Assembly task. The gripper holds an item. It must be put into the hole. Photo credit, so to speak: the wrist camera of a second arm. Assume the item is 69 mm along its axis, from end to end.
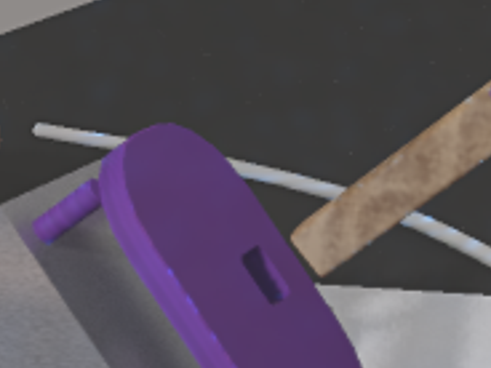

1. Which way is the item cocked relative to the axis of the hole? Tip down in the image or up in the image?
down
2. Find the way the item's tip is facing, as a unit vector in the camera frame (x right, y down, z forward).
[-0.72, 0.52, 0.47]
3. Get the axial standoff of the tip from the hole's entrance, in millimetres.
9.6 mm
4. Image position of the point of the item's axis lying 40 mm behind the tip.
[484, 122]
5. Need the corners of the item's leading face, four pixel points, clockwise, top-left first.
[301, 222], [334, 262], [321, 279], [287, 238]
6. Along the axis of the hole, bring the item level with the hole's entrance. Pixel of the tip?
[271, 276]
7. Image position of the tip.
[311, 250]
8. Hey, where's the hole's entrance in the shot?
[265, 275]
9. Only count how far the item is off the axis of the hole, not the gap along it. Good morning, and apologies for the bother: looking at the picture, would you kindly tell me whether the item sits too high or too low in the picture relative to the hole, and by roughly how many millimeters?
Too low, by 0.8 mm
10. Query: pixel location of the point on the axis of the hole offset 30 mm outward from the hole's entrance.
[395, 189]
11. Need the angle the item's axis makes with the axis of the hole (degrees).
3°
